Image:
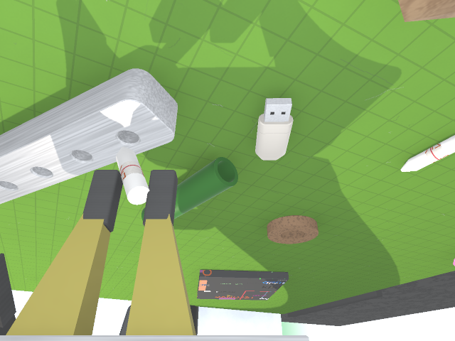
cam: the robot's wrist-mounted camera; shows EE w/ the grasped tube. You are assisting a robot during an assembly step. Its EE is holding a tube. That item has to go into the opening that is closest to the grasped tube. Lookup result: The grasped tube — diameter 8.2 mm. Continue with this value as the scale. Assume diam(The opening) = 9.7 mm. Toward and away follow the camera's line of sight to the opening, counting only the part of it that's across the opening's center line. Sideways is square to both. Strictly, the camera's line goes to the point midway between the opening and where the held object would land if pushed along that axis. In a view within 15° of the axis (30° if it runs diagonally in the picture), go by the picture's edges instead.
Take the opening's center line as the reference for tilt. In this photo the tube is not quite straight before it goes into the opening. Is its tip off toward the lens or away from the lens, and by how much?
Away from the lens, 29°
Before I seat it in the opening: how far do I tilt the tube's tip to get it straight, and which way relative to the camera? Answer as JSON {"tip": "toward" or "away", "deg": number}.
{"tip": "toward", "deg": 29}
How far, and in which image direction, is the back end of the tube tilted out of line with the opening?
14° to the right
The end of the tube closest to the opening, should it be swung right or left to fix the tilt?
It should be swung right.
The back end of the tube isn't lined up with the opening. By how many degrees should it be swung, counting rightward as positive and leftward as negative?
-14°
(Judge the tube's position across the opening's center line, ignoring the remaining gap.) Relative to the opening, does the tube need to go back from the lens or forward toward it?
Back from the lens, 3.1 mm.
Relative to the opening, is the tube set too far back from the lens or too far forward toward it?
Too far forward toward the lens, 3.1 mm.
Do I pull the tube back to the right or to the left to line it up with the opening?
right
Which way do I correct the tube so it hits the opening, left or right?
right
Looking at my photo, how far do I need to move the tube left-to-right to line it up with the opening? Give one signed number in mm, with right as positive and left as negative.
+1.0 mm
